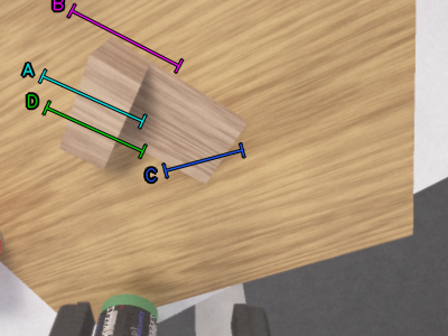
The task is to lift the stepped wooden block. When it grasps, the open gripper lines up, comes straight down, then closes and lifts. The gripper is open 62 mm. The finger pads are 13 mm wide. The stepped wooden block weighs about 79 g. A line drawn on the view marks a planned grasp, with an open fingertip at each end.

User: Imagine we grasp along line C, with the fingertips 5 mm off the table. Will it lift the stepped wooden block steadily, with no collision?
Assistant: No.
